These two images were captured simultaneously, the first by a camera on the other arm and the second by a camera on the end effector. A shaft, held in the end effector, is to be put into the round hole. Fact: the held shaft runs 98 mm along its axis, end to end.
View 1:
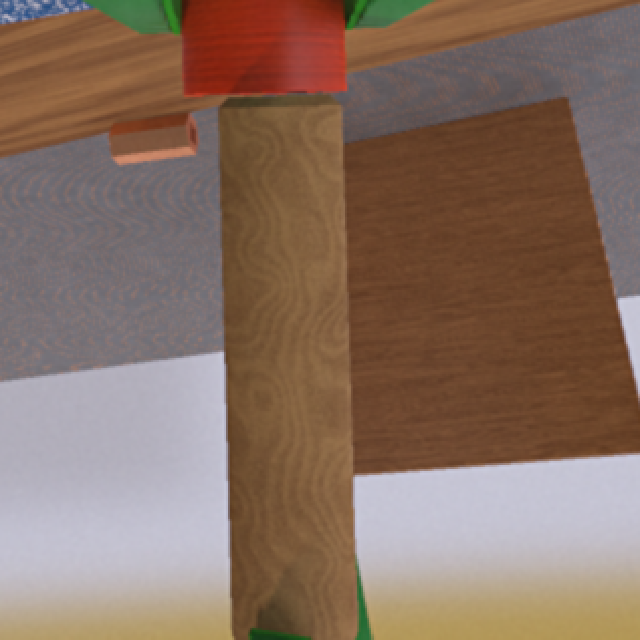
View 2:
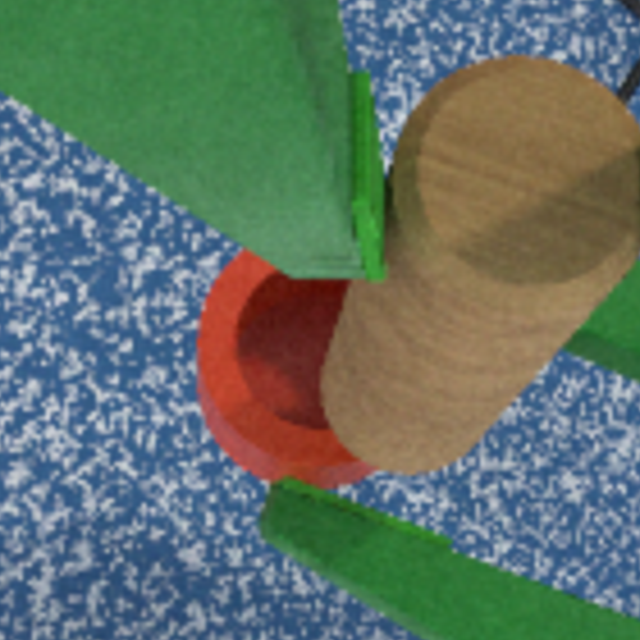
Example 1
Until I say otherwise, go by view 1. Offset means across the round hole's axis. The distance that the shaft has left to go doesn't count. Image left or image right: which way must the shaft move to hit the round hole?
Image left

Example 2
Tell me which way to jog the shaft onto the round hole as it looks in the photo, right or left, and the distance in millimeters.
Left, 3 millimeters

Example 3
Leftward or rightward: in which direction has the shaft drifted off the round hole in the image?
Rightward

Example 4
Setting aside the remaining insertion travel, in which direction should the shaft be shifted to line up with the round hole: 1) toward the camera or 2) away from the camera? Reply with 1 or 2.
2

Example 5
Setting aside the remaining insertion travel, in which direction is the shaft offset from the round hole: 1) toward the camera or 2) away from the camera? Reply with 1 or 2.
1

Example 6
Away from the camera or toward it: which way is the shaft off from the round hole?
toward
